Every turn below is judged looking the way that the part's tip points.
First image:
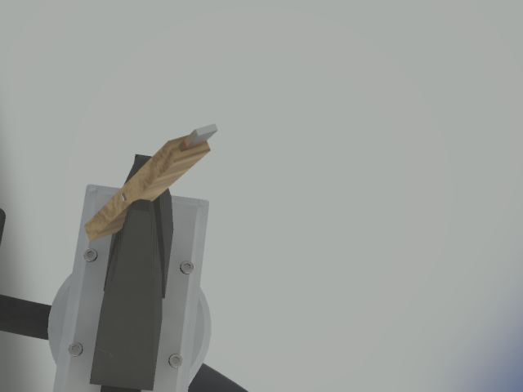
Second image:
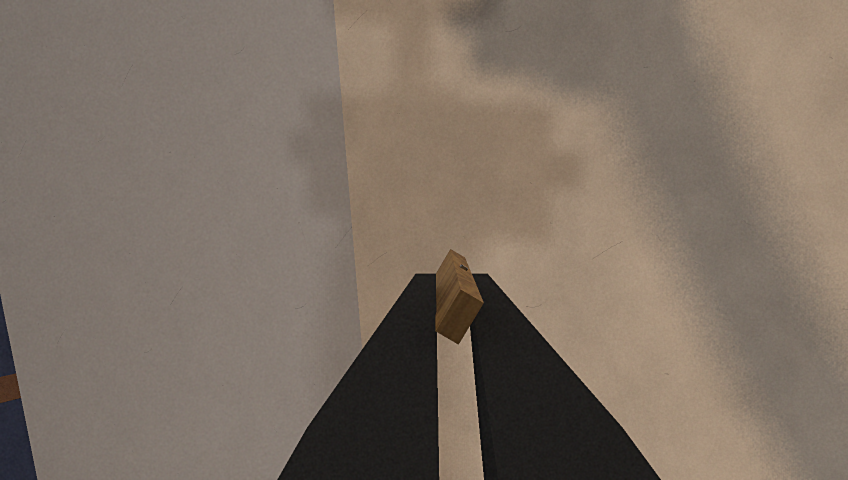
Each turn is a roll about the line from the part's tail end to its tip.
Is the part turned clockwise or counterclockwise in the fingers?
clockwise
